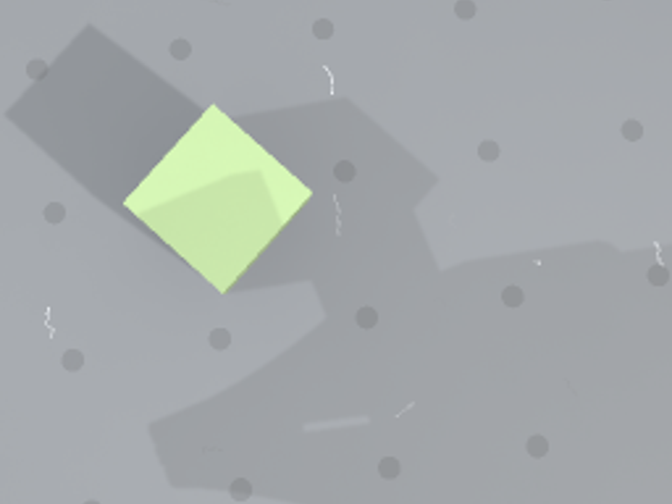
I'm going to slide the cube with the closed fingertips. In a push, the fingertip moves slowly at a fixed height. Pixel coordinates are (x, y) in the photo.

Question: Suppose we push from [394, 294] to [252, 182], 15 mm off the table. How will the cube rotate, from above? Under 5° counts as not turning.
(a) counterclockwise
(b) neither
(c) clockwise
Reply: a
